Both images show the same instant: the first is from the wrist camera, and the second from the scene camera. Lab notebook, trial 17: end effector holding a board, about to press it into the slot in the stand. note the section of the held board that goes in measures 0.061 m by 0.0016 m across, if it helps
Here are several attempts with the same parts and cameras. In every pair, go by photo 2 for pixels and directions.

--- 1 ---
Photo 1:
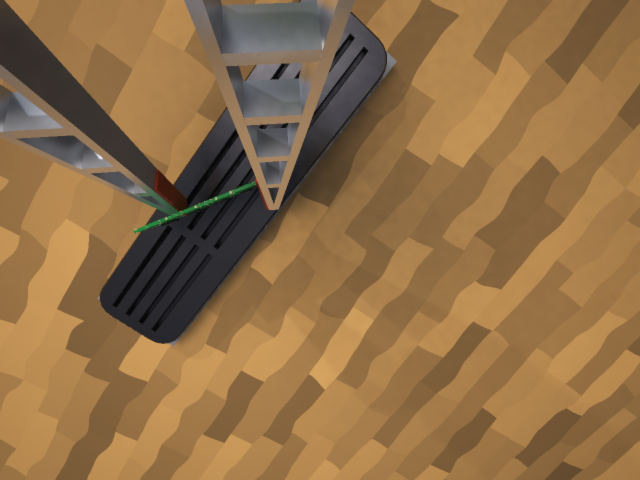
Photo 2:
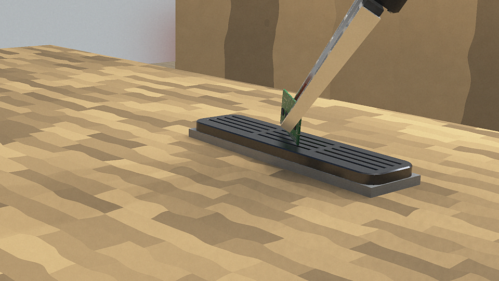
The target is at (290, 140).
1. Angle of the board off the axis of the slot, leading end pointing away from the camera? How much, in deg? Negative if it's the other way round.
3
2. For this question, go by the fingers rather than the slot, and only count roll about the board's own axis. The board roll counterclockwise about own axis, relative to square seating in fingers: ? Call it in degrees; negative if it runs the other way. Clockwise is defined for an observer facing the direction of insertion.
18
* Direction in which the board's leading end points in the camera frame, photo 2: [-0.08, 0.95, 0.29]
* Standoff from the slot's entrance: 2.7 mm

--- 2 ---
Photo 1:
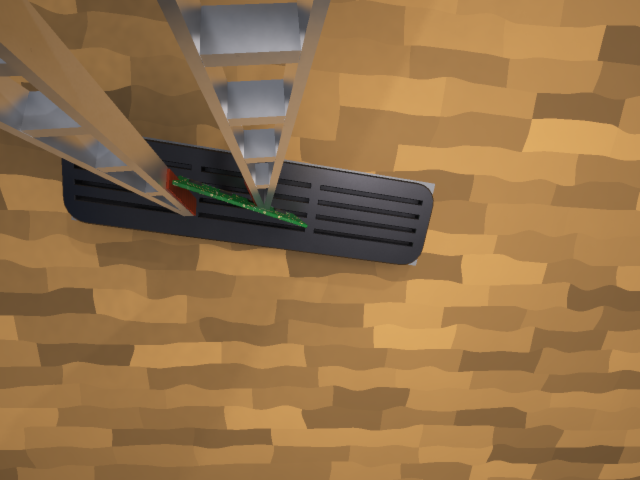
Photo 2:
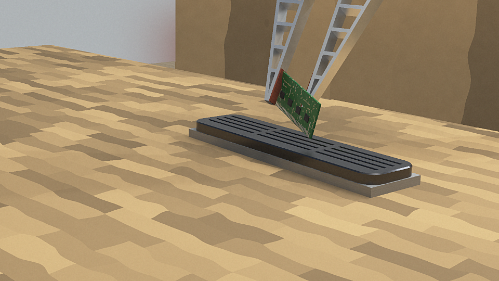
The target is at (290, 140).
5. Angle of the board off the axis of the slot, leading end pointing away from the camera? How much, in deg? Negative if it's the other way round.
12
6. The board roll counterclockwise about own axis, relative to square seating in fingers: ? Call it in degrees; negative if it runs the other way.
-26
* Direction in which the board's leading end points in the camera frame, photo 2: [-0.21, 0.88, 0.43]
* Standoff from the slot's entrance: 13.7 mm

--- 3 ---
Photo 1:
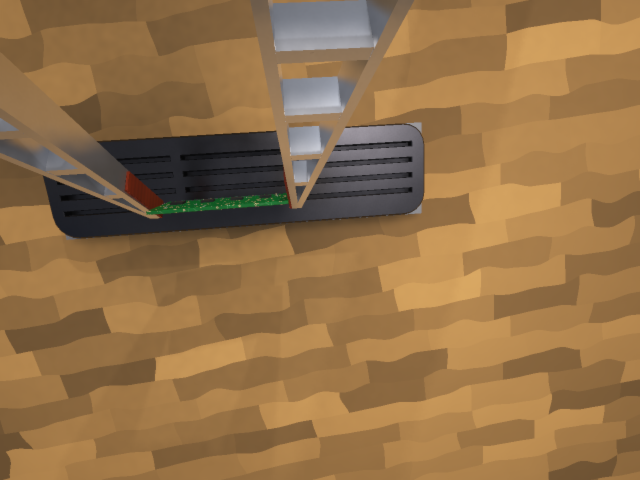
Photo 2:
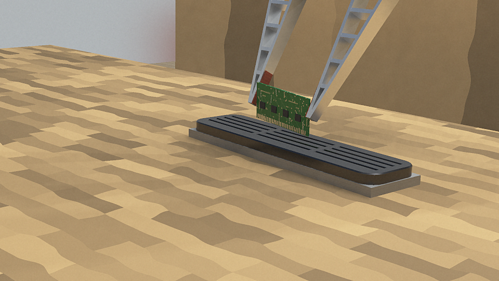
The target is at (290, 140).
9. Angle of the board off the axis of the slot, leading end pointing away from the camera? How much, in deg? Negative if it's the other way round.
6
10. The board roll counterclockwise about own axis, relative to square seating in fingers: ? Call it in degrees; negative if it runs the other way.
0
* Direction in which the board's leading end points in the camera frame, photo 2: [-0.01, 0.94, 0.34]
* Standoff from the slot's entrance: 10.9 mm

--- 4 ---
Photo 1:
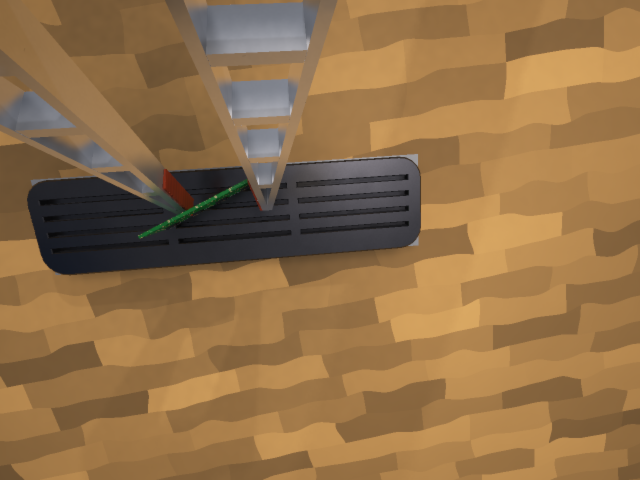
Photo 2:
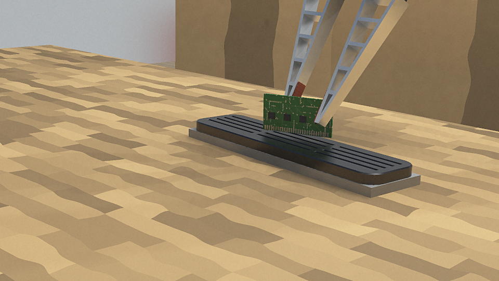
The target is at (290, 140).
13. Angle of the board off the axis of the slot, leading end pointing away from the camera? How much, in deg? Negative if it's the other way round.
0
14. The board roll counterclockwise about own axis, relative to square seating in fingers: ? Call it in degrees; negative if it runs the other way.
23
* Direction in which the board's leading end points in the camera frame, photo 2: [-0.02, 0.97, 0.23]
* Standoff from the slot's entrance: 2.7 mm
